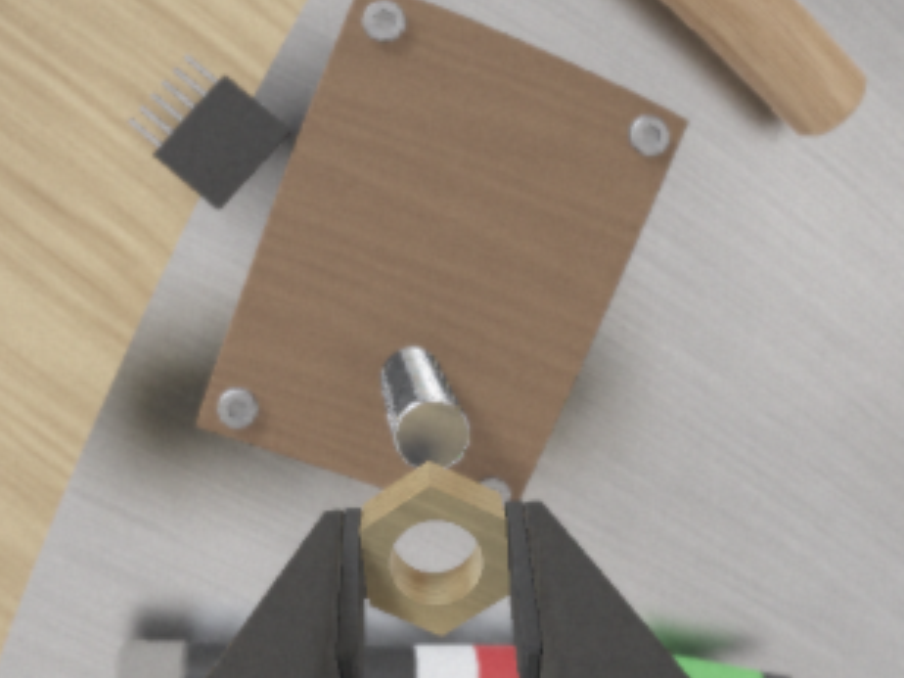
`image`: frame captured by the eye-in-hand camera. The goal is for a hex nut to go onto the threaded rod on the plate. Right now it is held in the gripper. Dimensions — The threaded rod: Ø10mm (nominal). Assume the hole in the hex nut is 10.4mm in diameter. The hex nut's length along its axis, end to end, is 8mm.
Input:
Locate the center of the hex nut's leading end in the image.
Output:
(434, 533)
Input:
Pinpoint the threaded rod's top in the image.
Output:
(432, 435)
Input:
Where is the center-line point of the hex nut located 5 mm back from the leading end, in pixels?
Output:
(435, 550)
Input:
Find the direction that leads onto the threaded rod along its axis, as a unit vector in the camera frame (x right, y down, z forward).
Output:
[-0.05, -0.43, 0.90]
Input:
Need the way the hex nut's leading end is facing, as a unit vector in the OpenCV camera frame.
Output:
[0.04, -0.43, 0.90]
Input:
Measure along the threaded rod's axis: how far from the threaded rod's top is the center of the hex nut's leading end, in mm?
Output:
10 mm
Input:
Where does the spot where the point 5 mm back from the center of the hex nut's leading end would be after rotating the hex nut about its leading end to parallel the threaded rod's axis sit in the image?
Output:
(439, 550)
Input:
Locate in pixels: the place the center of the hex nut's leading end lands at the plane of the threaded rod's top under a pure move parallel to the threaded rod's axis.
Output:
(425, 500)
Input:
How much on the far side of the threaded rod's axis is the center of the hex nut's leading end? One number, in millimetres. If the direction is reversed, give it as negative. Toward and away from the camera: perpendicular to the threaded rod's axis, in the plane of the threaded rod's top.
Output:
+8
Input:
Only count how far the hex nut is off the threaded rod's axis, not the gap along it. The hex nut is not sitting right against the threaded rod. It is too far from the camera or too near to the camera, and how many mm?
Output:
Too far from the camera, by 8 mm.
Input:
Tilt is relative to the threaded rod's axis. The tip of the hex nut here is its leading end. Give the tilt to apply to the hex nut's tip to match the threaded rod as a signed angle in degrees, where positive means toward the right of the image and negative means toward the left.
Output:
-5.0°
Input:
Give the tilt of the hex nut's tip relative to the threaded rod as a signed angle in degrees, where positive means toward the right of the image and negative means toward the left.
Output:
+5.0°
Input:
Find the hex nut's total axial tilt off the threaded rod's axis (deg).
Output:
5.2 degrees
